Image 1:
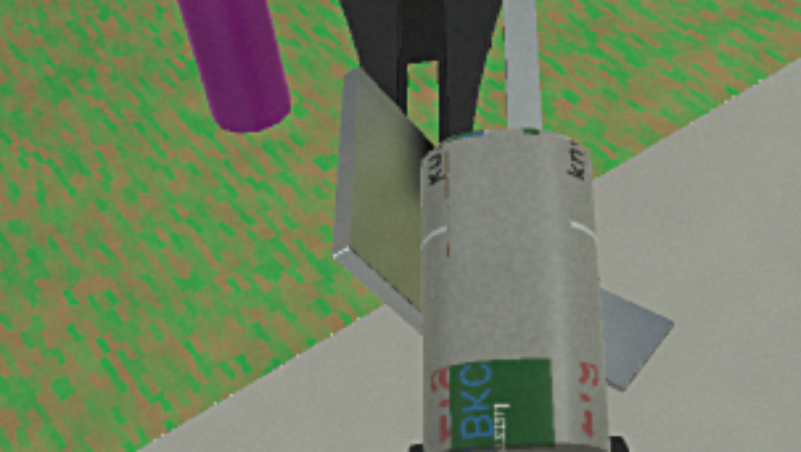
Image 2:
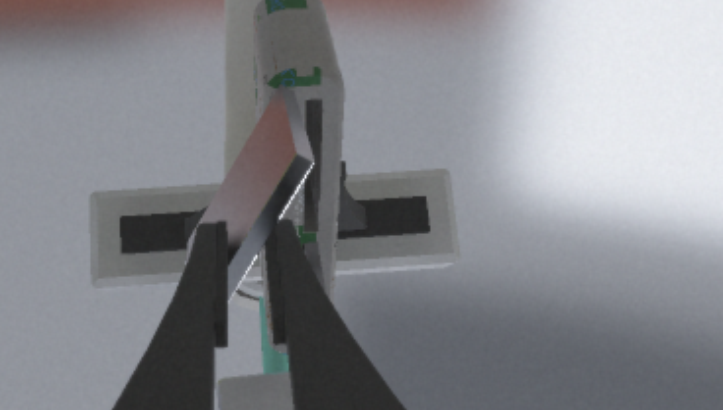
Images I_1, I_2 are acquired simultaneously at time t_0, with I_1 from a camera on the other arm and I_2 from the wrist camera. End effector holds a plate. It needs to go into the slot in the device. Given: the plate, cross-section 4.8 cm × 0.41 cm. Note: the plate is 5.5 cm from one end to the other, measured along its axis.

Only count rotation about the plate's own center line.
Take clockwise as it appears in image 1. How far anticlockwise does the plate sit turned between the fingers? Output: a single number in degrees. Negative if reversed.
32

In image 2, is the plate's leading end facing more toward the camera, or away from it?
away

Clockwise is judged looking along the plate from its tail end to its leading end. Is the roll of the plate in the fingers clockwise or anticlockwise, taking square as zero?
clockwise

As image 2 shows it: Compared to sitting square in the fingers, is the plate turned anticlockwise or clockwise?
clockwise
